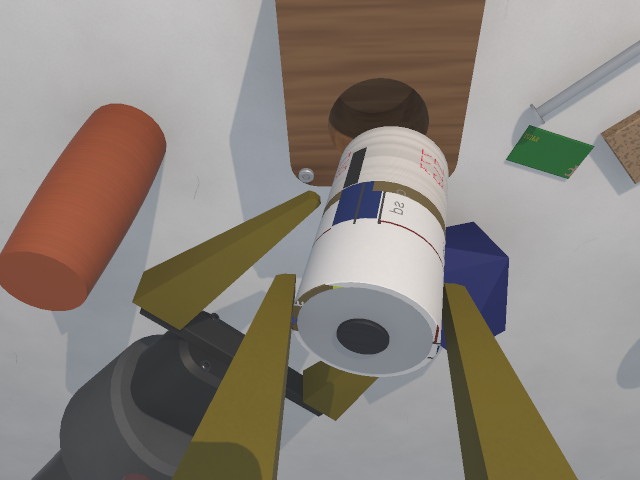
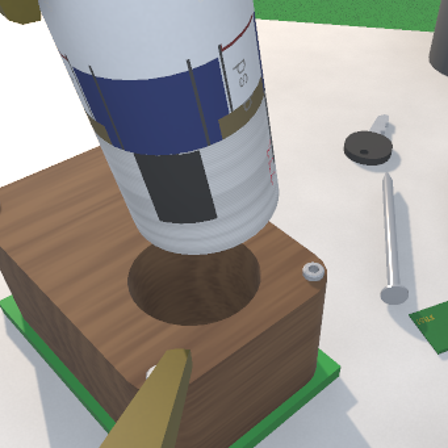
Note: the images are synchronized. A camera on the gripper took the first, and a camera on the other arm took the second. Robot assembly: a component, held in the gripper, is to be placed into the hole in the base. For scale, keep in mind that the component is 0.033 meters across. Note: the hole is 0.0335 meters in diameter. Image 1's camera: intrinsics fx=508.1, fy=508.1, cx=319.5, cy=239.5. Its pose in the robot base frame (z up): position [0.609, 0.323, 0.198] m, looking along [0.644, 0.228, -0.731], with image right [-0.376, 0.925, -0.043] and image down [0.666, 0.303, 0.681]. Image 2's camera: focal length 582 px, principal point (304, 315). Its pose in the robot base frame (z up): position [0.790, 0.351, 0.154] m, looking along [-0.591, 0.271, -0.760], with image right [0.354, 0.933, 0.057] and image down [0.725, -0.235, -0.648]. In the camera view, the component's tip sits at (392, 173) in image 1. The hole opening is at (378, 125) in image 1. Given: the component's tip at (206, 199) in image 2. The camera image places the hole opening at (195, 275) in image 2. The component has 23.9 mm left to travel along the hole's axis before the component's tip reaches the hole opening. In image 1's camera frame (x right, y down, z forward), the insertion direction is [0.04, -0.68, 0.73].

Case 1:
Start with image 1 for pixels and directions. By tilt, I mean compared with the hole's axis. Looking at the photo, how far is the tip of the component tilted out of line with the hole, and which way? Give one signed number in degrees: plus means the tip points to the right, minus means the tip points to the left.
9°
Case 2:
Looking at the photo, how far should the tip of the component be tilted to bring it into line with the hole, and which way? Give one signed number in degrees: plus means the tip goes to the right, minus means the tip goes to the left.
-9°
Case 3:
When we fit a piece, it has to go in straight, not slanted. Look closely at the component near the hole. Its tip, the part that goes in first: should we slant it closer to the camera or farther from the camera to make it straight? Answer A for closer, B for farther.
A
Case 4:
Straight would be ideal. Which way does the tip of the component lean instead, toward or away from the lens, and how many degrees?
Away from the lens, 2°
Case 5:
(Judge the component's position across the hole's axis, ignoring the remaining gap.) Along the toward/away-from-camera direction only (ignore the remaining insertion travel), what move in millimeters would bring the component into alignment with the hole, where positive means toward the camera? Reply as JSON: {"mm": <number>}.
{"mm": 3}
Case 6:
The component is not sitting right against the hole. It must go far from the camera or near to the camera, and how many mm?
Near to the camera, by 3 mm.
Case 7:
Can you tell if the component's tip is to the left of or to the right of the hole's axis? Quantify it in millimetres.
3 mm right
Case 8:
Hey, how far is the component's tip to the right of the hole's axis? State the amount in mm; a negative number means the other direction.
3
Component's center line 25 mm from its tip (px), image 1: (382, 227)
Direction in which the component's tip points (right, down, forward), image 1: [0.21, -0.67, 0.72]
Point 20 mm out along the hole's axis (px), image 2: (187, 213)
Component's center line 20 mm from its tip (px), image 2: (185, 125)
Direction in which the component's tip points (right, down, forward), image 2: [0.06, 0.56, 0.83]
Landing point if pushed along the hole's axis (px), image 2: (212, 274)
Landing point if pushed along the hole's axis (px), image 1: (388, 132)
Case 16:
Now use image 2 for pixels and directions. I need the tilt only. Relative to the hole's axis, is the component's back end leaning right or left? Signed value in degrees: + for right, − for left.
-8
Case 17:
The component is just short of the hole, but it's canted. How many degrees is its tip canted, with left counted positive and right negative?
-8°
